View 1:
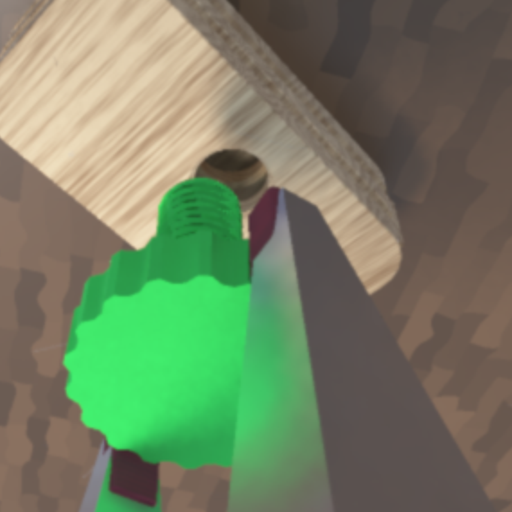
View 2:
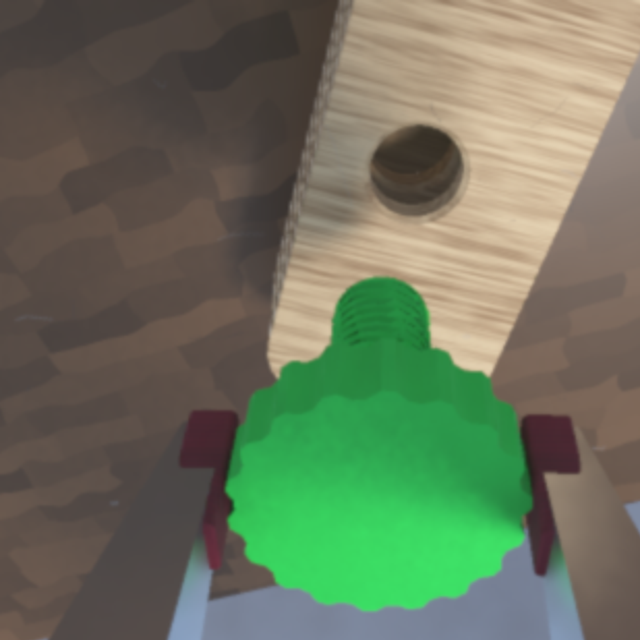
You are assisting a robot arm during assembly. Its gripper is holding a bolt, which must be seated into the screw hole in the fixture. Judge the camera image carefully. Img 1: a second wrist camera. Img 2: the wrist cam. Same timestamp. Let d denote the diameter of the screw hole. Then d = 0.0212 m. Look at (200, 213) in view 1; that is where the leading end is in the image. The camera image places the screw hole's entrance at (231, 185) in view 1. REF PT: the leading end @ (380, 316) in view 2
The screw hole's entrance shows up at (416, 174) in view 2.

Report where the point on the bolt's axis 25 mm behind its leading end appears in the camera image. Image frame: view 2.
(379, 390)
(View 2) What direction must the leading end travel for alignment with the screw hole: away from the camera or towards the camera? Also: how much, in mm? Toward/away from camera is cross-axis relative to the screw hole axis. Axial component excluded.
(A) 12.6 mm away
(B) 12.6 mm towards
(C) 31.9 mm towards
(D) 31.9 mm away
B
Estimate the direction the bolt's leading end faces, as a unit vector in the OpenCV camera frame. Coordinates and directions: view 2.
[0.04, -0.68, 0.73]
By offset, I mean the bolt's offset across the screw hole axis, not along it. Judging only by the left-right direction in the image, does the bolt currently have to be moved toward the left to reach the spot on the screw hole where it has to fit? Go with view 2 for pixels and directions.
No
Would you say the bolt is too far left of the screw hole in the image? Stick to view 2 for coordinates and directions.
Yes
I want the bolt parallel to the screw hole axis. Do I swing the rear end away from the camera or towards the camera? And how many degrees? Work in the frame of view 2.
0 degrees
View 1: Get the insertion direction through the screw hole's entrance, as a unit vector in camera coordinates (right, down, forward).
[0.06, -0.71, 0.70]
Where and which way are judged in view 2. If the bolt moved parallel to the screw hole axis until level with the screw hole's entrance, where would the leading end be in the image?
(375, 233)
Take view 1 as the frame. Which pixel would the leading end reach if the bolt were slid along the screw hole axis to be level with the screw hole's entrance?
(204, 136)
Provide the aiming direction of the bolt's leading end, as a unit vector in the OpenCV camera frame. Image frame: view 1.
[0.04, -0.68, 0.73]
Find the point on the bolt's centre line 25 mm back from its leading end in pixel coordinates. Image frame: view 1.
(198, 276)
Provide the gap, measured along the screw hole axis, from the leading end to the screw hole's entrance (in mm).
35.9
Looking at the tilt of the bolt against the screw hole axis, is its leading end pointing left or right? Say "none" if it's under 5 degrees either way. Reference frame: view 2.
none
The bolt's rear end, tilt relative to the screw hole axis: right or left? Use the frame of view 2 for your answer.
Left
